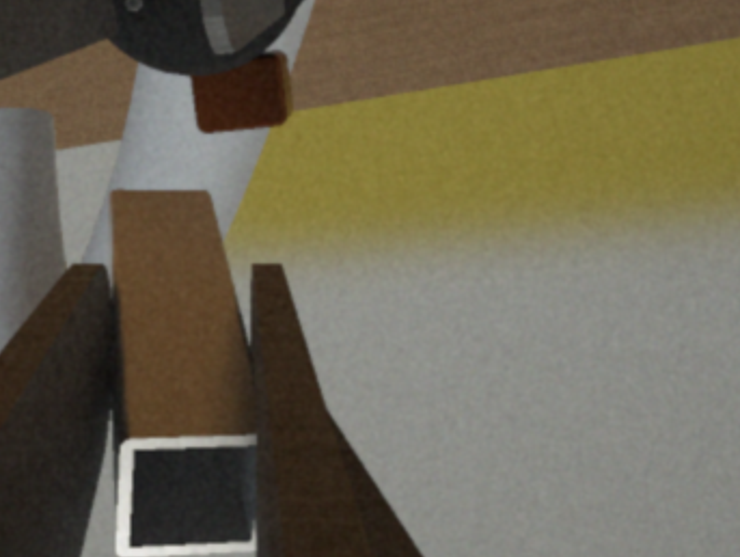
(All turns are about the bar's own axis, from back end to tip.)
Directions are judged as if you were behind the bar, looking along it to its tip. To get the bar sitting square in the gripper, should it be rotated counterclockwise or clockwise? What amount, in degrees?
4° counterclockwise
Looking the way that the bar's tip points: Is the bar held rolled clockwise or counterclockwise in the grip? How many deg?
4° clockwise
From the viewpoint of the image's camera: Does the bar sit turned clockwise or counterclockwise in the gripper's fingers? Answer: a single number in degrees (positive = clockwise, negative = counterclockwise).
4
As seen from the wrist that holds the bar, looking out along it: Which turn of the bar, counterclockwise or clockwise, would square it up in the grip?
counterclockwise
